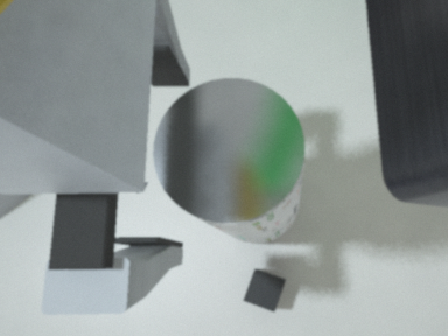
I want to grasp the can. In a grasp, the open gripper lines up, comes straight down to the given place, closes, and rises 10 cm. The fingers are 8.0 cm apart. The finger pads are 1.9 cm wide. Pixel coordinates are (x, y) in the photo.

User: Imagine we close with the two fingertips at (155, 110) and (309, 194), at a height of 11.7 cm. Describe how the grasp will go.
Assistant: It's held firmly, and lifts cleanly.
